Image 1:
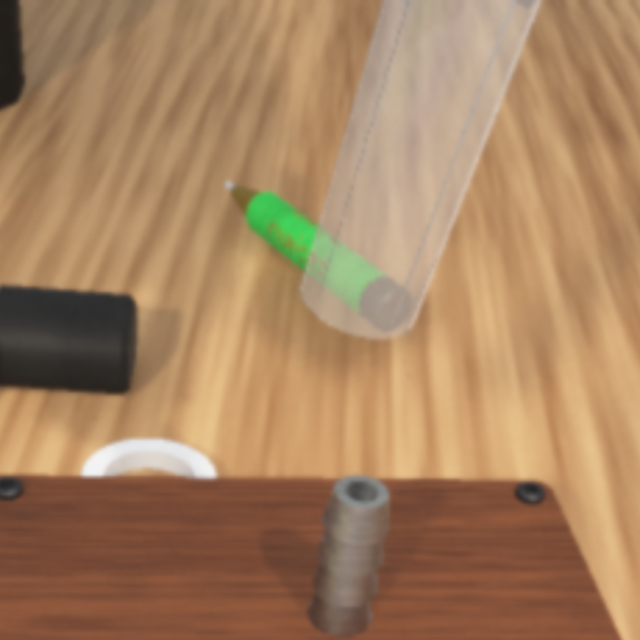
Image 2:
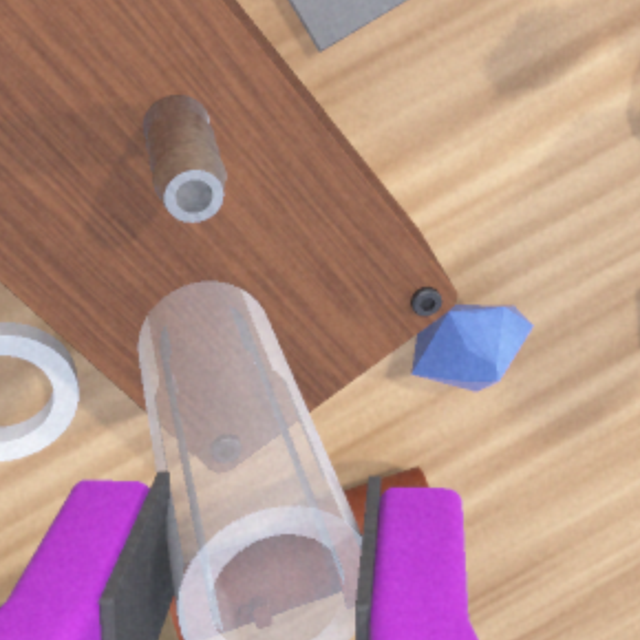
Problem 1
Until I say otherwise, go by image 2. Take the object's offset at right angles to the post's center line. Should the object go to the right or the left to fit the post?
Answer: It should go to the right.
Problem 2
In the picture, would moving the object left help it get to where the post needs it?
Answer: No
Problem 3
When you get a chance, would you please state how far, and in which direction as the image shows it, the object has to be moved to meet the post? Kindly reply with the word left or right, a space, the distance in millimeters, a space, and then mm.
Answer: right 2.8 mm
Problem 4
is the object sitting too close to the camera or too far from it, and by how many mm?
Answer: too far from the camera, 5.6 mm
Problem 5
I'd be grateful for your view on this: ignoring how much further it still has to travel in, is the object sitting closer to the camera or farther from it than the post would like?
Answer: farther
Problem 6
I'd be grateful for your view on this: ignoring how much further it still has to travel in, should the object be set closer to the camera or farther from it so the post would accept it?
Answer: closer
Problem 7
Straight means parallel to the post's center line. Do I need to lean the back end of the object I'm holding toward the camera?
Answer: No.
